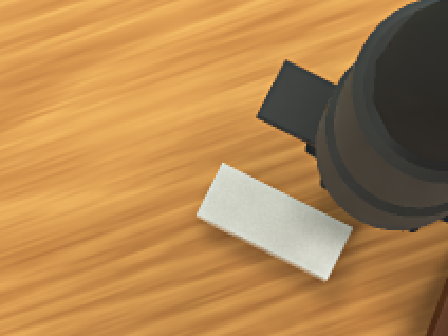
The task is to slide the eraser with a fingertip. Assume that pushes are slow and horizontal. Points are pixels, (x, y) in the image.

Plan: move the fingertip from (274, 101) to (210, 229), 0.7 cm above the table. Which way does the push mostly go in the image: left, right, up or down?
down

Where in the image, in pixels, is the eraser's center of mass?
(274, 222)

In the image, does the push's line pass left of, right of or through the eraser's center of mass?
Left of it

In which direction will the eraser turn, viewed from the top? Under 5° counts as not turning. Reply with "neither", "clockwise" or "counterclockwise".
counterclockwise
